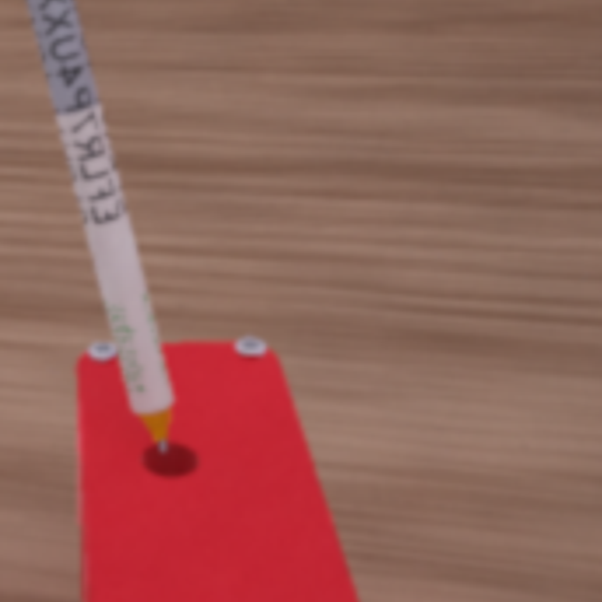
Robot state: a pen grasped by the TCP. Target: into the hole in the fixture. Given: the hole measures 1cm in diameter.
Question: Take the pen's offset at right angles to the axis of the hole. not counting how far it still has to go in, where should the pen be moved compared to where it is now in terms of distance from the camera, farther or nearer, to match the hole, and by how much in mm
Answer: nearer, 2.1 mm
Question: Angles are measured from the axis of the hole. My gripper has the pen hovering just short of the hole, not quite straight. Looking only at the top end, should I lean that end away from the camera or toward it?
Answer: Toward the camera.
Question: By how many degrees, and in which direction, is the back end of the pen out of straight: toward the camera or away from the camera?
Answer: 10°, away from the camera
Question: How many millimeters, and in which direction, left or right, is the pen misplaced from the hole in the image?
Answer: 0.9 mm, left
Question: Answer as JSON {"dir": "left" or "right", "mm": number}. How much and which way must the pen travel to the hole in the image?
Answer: {"dir": "right", "mm": 0.9}
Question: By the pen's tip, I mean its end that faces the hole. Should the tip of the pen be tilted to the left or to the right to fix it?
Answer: The tip should be tilted to the left.
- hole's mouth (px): (169, 459)
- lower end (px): (164, 450)
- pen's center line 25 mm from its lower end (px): (131, 318)
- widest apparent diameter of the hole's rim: 59 px
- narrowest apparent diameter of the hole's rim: 35 px
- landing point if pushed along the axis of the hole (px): (164, 452)
